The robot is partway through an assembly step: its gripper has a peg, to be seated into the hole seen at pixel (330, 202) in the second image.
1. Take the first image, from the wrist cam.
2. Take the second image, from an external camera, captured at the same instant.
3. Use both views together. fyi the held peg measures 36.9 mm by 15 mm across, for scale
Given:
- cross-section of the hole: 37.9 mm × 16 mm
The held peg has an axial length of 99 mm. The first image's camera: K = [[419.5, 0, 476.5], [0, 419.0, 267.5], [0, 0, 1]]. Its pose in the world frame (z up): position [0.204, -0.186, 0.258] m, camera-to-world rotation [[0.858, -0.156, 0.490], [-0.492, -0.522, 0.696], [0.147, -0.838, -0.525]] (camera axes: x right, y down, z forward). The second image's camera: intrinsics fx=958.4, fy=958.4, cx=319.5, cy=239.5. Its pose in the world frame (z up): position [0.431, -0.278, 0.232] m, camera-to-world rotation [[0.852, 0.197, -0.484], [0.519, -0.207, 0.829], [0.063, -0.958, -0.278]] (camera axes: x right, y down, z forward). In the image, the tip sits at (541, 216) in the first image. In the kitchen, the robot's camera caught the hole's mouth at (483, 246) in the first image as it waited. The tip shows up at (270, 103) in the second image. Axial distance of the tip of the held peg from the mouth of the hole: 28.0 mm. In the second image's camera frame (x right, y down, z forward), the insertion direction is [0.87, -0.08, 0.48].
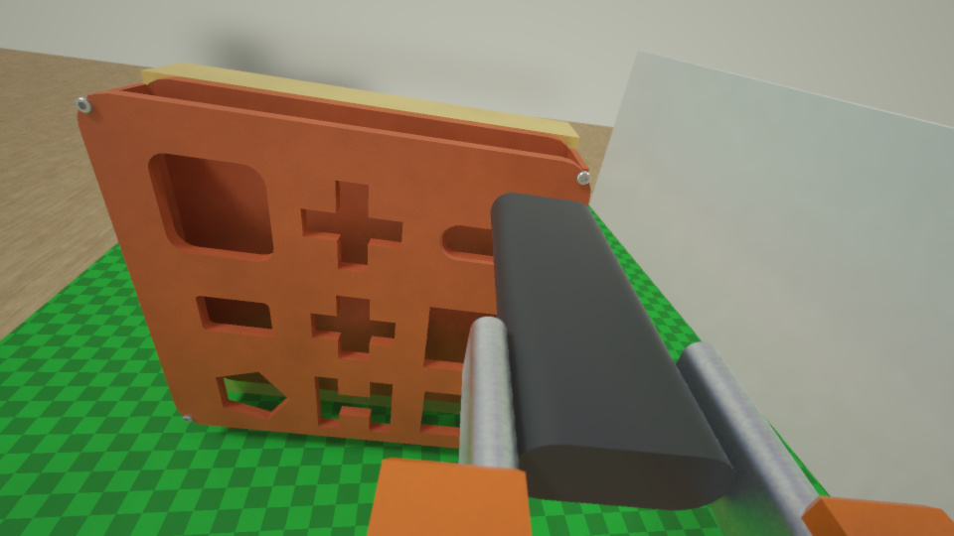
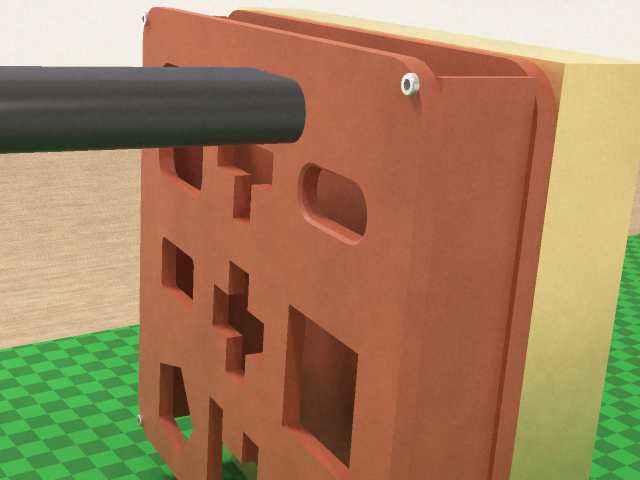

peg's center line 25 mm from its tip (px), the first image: (551, 250)
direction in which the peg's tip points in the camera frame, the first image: [0.00, -0.53, 0.85]
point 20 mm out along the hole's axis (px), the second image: (265, 207)
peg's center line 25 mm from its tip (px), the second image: (173, 105)
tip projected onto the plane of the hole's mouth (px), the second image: (367, 102)
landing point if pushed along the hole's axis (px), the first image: (532, 187)

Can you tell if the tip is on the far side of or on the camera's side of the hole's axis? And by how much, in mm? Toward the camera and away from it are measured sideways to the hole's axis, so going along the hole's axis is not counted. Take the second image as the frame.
22 mm to the camera's side

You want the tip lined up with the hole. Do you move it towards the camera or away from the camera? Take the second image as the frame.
away

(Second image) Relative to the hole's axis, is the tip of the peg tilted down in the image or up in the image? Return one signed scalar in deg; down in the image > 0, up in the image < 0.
0

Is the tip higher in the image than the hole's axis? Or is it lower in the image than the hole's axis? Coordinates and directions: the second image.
higher

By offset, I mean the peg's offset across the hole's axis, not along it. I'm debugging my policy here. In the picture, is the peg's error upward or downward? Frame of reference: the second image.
Upward
